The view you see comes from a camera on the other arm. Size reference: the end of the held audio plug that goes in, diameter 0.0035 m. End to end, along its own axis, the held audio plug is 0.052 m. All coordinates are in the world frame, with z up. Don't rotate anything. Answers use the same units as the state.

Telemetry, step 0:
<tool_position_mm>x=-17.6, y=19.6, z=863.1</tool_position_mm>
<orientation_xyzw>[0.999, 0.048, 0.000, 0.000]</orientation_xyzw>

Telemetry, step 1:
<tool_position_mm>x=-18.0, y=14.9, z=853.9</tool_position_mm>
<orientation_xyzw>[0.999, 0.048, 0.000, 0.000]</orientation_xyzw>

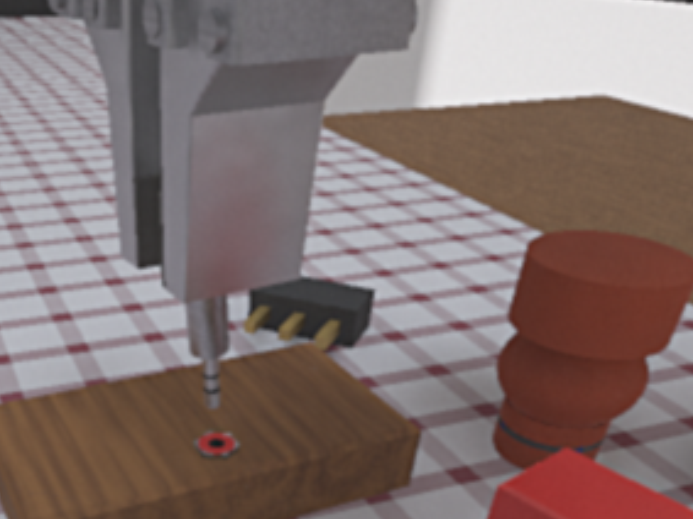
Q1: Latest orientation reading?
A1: [0.999, 0.048, 0.000, 0.000]
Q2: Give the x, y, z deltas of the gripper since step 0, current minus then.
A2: x=-0.4, y=-4.7, z=-9.2
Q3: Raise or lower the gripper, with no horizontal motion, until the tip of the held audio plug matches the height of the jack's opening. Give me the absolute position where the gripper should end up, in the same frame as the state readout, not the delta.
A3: x=-18.0, y=14.9, z=844.1
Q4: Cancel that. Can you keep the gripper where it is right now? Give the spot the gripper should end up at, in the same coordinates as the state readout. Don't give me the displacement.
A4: x=-18.0, y=14.9, z=853.9
